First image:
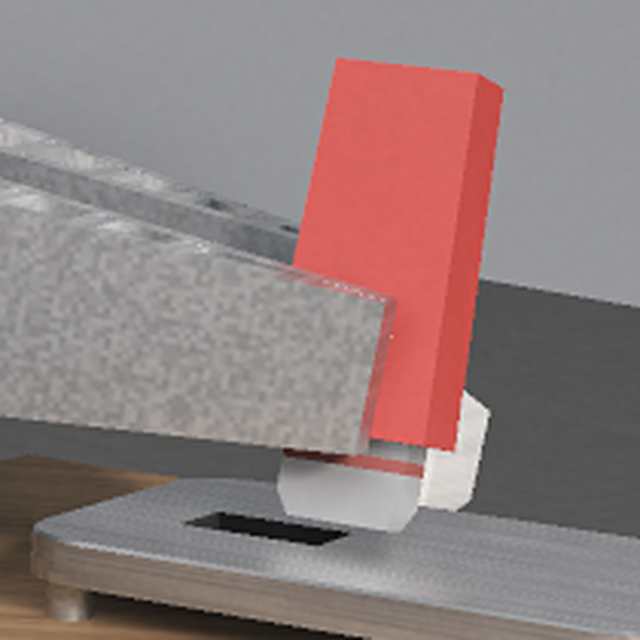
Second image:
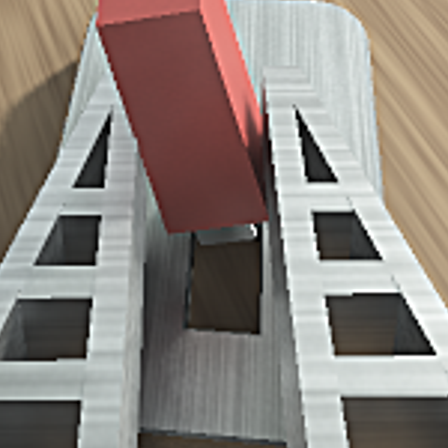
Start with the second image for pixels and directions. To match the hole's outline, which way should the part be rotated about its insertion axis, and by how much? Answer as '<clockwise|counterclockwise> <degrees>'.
clockwise 6
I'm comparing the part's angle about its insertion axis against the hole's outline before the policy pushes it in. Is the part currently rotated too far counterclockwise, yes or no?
Yes.
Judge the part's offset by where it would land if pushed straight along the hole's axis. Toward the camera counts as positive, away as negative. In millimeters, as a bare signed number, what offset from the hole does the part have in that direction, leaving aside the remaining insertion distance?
-8.4
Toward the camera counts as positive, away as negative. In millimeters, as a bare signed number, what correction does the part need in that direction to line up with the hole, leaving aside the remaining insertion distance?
8.4
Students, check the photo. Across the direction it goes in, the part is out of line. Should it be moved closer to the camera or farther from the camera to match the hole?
Closer
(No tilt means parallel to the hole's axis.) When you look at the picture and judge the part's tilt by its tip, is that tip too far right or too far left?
The tip is too far right.
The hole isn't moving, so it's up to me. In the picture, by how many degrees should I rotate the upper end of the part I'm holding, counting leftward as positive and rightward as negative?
-10°
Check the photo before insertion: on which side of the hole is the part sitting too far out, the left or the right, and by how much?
The right, 0.8 mm
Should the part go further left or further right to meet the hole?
left
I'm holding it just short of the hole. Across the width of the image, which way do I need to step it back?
To the left.
